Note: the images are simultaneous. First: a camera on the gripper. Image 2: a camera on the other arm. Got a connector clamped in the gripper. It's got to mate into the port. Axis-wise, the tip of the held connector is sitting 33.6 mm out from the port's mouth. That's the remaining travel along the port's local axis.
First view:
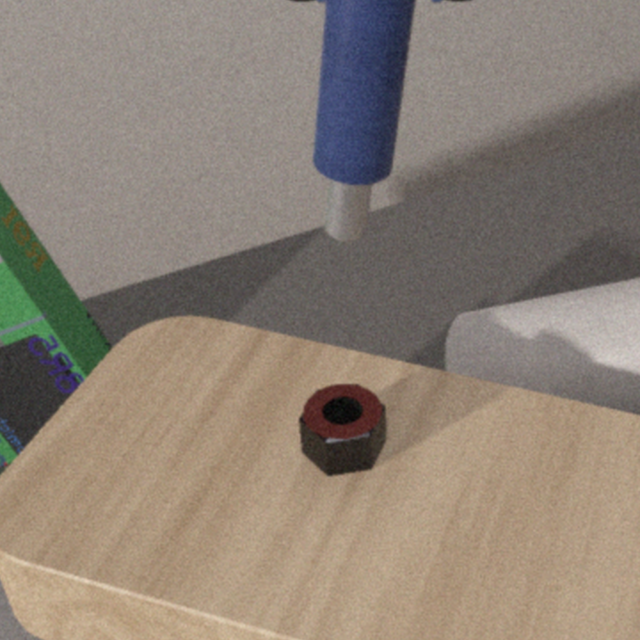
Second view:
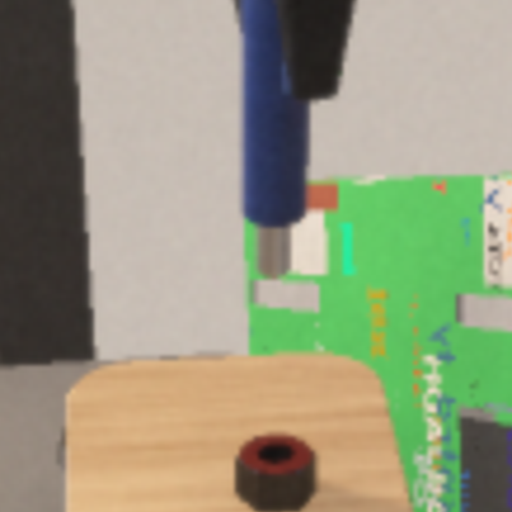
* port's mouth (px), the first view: [342, 410]
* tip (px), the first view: [345, 233]
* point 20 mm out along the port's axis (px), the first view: [337, 309]
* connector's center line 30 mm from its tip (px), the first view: [368, 22]
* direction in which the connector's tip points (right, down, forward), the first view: [-0.17, 0.77, 0.62]
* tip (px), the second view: [273, 271]
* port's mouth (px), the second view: [275, 453]
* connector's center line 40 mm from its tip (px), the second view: [277, 29]
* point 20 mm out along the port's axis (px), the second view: [274, 344]
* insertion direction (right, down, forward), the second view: [0.00, 0.80, 0.60]
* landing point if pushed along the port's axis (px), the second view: [275, 459]
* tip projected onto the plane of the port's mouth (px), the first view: [352, 414]

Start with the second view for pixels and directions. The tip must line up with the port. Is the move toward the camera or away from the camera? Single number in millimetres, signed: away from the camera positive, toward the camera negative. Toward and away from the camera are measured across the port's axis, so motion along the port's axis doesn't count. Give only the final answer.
+1.8

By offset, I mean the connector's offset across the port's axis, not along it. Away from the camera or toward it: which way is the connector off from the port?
toward

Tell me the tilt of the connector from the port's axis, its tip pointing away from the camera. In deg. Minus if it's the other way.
+7

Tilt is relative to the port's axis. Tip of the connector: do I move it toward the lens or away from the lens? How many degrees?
Toward the lens, 7°

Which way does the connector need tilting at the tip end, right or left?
Right
